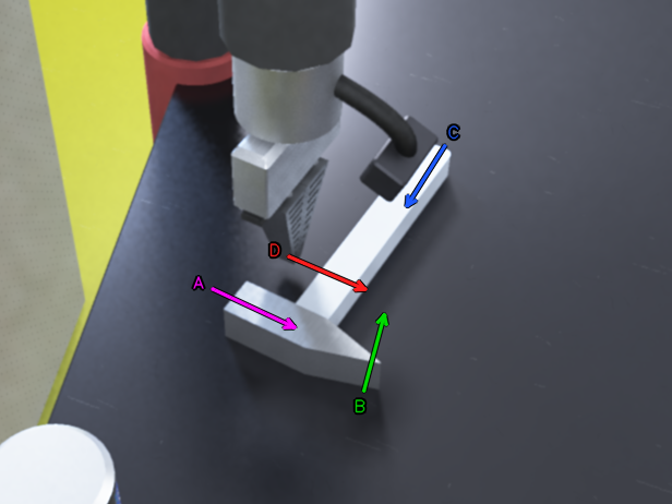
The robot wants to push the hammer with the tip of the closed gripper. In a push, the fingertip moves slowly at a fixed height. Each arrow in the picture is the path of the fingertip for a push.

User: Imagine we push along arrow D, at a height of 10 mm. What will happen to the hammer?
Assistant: It slides, and turns clockwise by about 30° (seen from above).
